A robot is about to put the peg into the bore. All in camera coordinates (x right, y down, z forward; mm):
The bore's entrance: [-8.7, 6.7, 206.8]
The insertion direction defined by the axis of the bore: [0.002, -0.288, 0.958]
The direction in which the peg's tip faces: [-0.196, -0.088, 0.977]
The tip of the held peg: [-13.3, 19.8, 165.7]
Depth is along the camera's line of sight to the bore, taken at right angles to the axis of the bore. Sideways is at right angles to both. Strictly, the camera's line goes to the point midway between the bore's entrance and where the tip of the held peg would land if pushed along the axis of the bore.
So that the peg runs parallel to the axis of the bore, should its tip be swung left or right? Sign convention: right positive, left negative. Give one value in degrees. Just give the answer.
9.3
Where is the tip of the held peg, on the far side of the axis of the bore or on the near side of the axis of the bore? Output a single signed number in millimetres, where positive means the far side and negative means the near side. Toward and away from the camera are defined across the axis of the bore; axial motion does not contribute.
1.4
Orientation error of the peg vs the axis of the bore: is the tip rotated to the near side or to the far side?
Far side
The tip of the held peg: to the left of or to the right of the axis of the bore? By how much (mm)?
4.3 mm left
